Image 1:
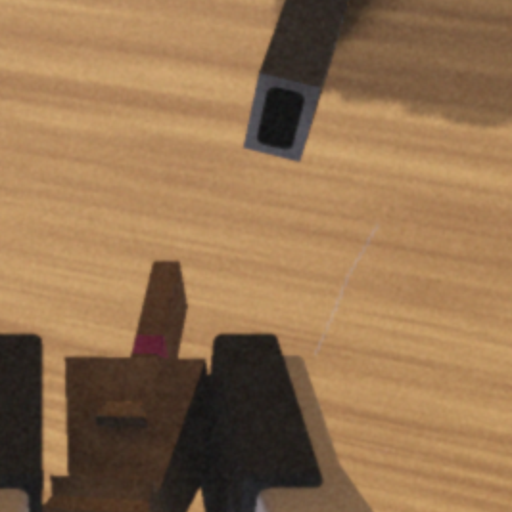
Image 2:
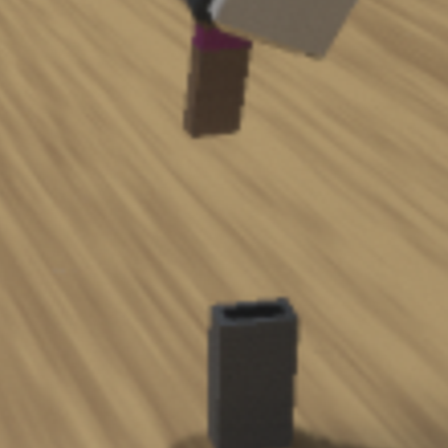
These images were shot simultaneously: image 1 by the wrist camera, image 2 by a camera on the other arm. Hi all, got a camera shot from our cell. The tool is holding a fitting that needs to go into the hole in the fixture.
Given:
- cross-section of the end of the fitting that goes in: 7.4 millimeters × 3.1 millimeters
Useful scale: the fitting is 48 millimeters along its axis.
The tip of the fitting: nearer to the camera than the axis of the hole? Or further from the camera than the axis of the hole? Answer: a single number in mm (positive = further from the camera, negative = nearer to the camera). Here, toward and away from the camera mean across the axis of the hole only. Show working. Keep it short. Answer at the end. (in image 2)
Image 2: tip at [210, 131], hole at [254, 311]
Image 1: tip at [170, 283], hole at [280, 119]
Let g be the gap along the axis, d the offset away from image 2's camera, and s the offset to the right in image 2
s ≈ -6.6 mm
In image 2 it looks 23.1 mm out along the axis: 0.91 g + 0.42 d + 0.01 s = 23.1
In image 1 it looks -5.6 mm across the axis (right is positive): -0.98 d + 0.18 s = -5.6
Solving: g = 23.4 mm, d = 4.5 mm
Answer: 4.5
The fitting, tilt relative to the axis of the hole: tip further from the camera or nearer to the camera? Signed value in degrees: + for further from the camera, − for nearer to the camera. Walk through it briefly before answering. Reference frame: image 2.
If it were straight, the fitting would be seen about 72° from end-on
It's seen about 67° from end-on
Its back end leans 72 - 67 = 5° nearer to the camera, so its tip points further from the camera
Answer: 5
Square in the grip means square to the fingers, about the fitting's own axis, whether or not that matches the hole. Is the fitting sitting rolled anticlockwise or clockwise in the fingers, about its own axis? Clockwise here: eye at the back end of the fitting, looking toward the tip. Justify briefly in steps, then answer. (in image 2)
Across its tip, its midline runs from [186, 134] to [235, 128]
Square in the fingers, that would run from [184, 131] to [237, 130]
So it's rolled about 13° anticlockwise
Answer: Anticlockwise
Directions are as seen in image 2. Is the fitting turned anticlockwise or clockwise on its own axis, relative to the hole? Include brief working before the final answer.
Across its tip, its midline runs from [186, 134] to [235, 128]
Matched to the hole, that would run from [183, 130] to [237, 131]
So it's rolled about 15° anticlockwise
Answer: Anticlockwise
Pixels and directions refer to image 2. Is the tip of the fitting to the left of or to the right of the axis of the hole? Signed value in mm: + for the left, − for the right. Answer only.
6.6
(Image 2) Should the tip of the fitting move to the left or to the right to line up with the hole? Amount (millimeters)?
6.6 mm right
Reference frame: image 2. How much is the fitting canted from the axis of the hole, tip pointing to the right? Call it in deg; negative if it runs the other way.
-6
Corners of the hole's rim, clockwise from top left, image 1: [269, 86], [304, 95], [290, 150], [256, 141]
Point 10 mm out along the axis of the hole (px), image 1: [260, 178]
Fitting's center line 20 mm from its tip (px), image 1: [140, 424]
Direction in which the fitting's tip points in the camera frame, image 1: [0.21, -0.79, 0.58]
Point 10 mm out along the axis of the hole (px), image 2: [256, 242]
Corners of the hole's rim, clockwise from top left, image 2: [221, 308], [279, 302], [286, 314], [228, 320]
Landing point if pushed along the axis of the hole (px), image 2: [207, 297]
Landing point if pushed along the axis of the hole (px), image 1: [223, 140]
